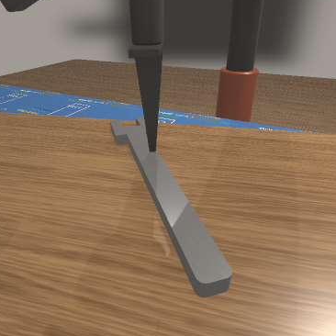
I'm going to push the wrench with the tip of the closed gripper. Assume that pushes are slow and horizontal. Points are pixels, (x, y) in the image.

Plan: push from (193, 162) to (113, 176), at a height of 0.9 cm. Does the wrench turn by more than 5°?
Yes.
